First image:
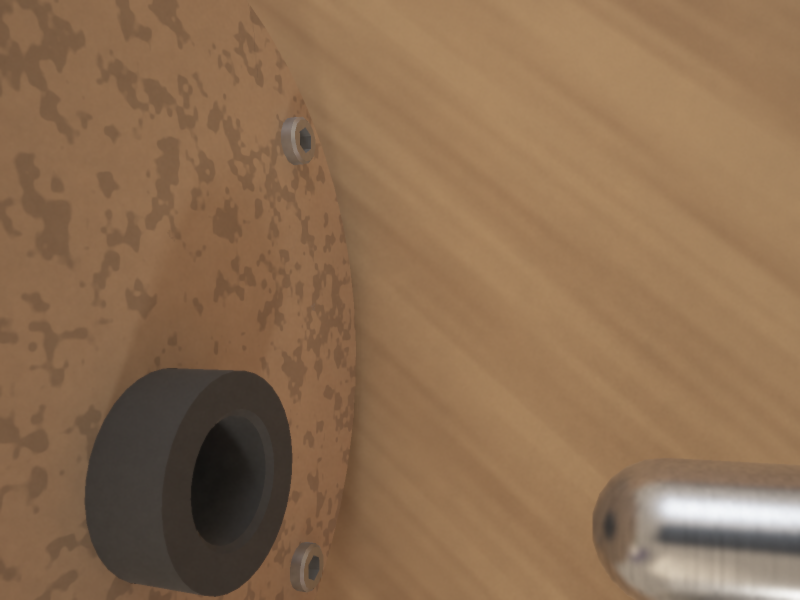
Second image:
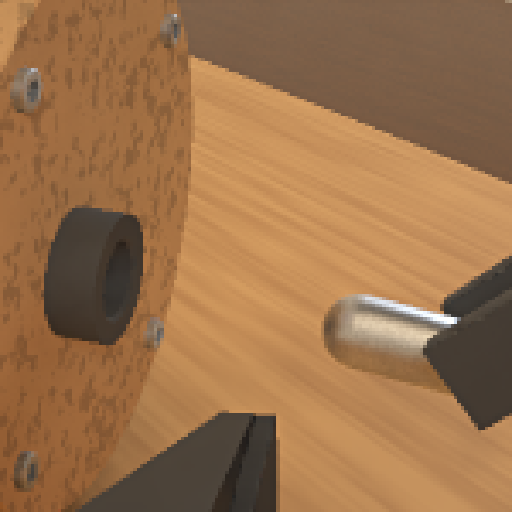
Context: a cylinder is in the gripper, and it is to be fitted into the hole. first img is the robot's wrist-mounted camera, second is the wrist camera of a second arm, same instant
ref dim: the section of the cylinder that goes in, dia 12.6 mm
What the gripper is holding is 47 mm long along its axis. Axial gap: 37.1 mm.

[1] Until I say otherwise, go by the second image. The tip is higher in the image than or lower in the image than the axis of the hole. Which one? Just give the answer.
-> lower
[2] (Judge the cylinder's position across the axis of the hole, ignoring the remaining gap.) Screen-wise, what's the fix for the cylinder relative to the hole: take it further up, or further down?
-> Take it further up on the screen.
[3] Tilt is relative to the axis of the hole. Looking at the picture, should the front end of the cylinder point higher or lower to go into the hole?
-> lower
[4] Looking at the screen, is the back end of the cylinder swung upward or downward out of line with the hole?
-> downward
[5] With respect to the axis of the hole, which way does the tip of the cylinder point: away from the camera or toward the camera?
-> toward
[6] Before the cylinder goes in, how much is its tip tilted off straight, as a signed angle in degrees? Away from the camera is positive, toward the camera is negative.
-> -1.9°
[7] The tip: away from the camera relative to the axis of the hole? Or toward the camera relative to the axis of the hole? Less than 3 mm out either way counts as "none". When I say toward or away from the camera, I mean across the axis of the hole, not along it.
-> none
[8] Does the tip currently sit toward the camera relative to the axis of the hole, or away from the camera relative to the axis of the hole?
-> toward
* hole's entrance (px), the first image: (236, 480)
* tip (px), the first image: (592, 526)
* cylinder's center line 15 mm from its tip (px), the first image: (781, 542)
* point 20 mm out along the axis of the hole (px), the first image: (409, 497)
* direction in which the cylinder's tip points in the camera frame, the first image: [-0.96, 0.01, 0.29]
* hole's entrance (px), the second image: (119, 279)
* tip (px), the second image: (324, 321)
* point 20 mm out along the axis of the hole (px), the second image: (228, 299)
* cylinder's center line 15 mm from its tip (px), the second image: (410, 345)
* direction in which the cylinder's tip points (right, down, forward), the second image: [-0.96, -0.26, 0.11]
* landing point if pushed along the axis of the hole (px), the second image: (117, 284)
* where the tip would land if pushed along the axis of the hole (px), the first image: (238, 488)
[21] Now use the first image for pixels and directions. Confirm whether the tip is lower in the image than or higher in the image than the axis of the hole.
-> lower
